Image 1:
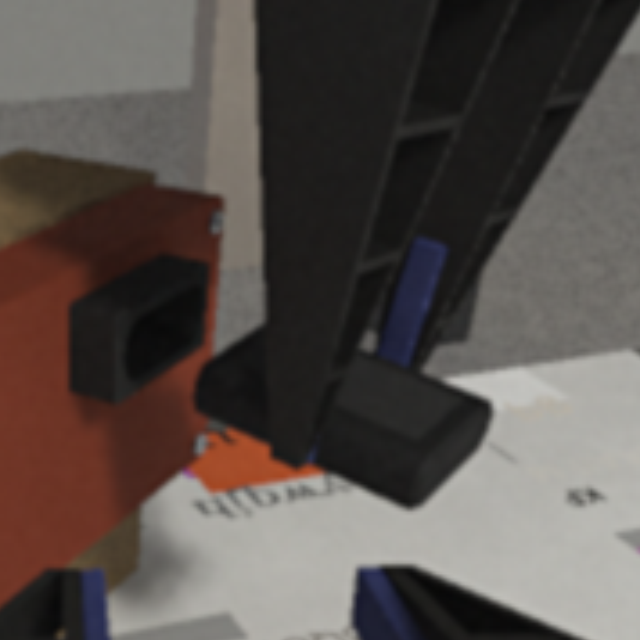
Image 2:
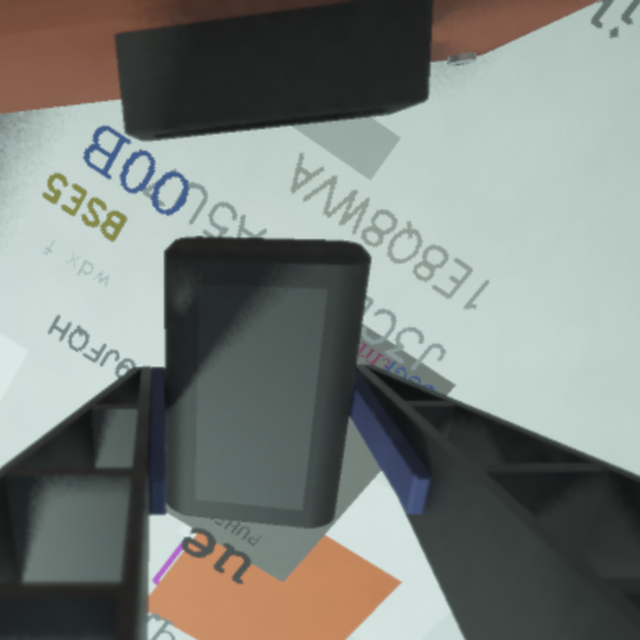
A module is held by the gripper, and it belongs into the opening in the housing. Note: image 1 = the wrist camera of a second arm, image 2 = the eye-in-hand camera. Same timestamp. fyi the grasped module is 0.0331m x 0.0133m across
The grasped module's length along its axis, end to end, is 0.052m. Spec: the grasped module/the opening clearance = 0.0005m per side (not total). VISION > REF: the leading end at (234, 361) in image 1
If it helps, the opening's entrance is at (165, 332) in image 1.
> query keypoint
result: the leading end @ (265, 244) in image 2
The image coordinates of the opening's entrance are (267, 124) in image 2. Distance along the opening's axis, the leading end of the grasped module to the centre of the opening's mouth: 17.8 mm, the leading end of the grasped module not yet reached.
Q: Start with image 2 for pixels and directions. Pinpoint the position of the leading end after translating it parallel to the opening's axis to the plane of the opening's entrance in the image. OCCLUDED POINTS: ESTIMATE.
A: (261, 126)
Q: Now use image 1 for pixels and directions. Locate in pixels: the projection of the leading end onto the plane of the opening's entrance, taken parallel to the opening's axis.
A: (163, 344)
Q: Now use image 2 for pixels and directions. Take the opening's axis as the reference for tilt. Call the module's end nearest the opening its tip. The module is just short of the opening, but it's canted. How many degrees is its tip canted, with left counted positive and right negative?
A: -6°
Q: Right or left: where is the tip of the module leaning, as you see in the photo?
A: right
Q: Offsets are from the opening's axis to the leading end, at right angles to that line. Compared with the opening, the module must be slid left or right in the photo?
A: Right
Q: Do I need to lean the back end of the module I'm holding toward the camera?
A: Yes.
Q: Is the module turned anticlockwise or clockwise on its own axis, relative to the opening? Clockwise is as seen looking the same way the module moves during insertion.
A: Anticlockwise
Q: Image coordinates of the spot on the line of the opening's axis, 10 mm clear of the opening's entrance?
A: (269, 194)
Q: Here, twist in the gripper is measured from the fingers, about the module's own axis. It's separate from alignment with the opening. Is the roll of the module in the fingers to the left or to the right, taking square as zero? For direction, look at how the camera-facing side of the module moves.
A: Left
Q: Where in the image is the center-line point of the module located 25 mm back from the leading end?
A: (256, 384)
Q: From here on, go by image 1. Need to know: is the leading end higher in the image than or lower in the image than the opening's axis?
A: Lower
